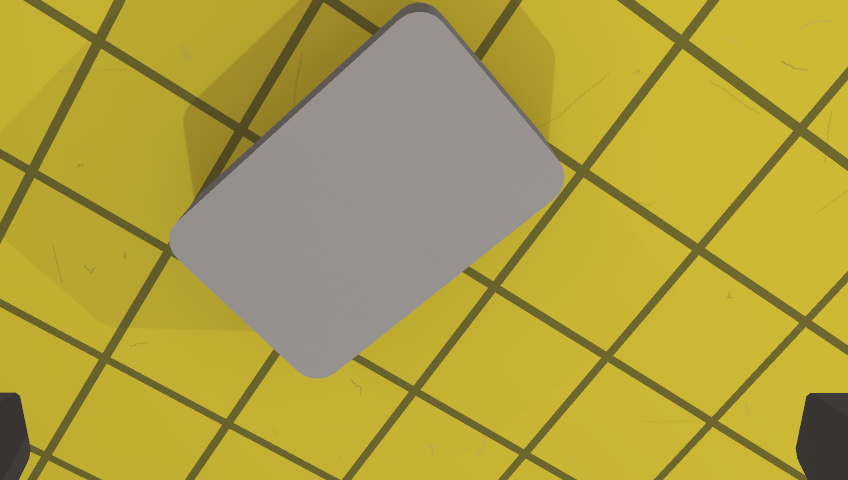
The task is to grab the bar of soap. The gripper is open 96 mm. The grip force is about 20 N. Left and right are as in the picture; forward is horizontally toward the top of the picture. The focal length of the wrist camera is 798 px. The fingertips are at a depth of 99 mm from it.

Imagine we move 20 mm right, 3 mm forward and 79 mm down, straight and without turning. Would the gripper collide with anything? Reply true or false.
false

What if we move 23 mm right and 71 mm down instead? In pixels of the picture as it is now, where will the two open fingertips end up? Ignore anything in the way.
(294, 225) and (758, 226)

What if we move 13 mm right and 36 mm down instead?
(202, 298) and (781, 299)
